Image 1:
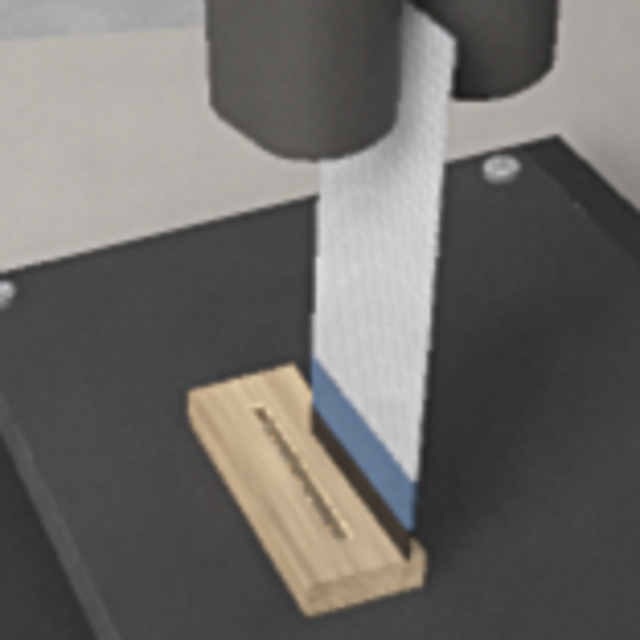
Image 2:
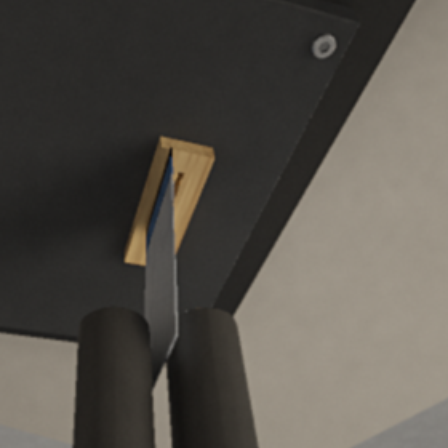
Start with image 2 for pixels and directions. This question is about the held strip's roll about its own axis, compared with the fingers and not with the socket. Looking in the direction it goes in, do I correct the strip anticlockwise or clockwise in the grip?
anticlockwise
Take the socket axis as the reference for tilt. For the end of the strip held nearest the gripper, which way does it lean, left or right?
left
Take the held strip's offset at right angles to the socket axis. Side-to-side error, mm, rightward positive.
-1.4 mm
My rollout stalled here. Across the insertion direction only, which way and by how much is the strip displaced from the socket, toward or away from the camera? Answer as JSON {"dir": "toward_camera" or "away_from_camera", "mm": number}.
{"dir": "toward_camera", "mm": 7.7}
